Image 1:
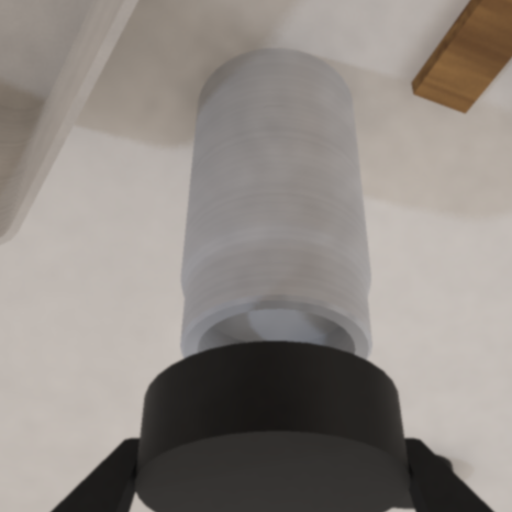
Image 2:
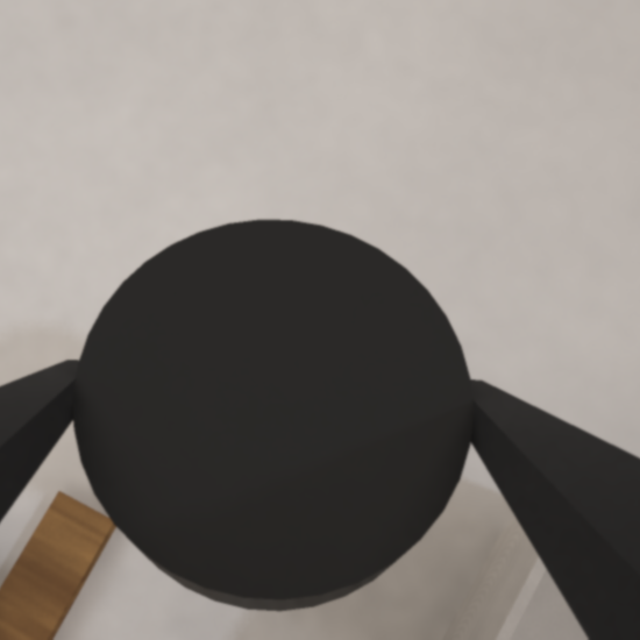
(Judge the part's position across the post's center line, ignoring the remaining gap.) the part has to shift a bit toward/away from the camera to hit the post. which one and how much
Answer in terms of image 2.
away, 18 mm

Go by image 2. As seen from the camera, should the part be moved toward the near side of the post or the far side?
far

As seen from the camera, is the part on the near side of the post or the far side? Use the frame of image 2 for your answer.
near

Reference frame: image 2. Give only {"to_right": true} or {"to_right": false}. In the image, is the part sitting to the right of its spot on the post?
{"to_right": true}

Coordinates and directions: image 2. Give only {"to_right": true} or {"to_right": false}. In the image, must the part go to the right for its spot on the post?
{"to_right": false}
